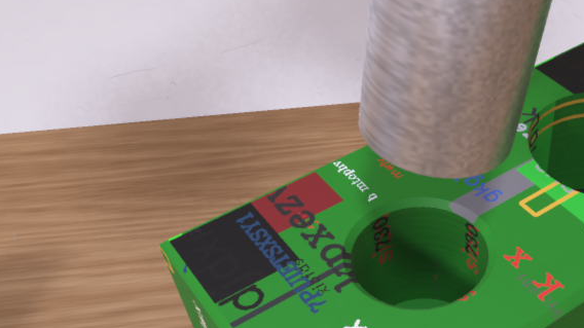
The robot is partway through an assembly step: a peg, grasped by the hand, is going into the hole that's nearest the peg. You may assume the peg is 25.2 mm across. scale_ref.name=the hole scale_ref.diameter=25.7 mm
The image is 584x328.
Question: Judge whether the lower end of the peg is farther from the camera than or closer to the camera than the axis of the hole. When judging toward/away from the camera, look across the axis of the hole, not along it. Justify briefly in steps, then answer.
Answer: Leading end at [436, 128], hole at [419, 249]
Gap along the axis ≈ 26.0 mm
Pushed straight in, it lands at [438, 239]
Its miss has a component of 9.4 px farther from the camera
Scale that way ≈ 3.92 px/mm
Offset = 9.4 / 3.92 = 2.4 mm
=> Farther
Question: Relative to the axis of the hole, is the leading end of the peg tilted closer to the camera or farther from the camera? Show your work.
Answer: Leading end at [436, 128]
20 mm back along its center line: [457, 13]
If it were straight, that would be at [434, 15]
The difference has a component of 3.2 px farther from the camera
At about 3.7 px/mm, that's 3.2 / 3.7 = 0.9 mm
Its top leans asin(0.9 / 20) = 3° that way, so its leading end points closer to the camera
=> Closer
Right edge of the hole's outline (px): [488, 247]
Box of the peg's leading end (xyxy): [358, 84, 512, 178]
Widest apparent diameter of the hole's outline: 139 px
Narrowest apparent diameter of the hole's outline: 101 px
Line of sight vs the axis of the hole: 43°
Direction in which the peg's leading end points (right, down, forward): [-0.16, 0.69, 0.70]
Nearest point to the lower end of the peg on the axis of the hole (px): [414, 138]
